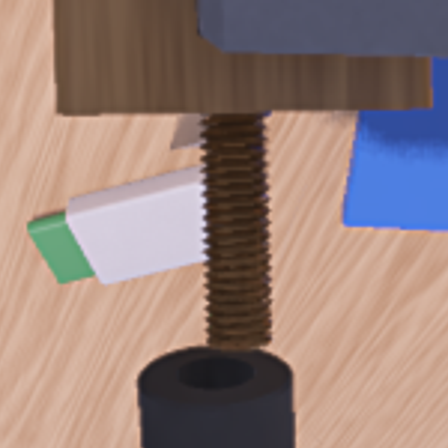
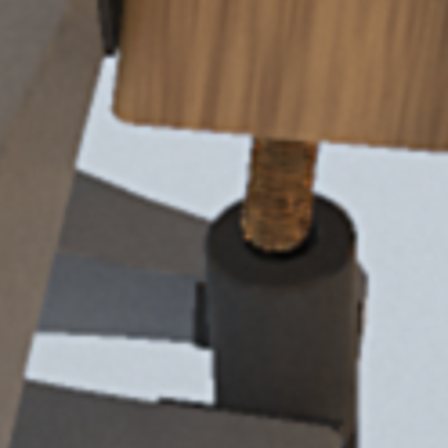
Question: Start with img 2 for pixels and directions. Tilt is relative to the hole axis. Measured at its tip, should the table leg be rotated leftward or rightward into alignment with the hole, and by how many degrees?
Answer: Rightward, 7°
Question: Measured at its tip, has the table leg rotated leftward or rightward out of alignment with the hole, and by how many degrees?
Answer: Leftward, 7°
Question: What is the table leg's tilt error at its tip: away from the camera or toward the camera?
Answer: The tip is off by 2° away from the camera.
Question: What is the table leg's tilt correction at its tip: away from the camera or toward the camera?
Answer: The tip needs 2° toward the camera.
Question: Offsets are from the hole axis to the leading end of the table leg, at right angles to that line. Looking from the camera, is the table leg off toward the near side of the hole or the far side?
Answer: Near side
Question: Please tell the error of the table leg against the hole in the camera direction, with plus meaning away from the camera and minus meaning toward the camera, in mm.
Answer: -2.1 mm
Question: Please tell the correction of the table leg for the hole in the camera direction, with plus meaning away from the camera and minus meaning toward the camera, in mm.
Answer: +2.1 mm
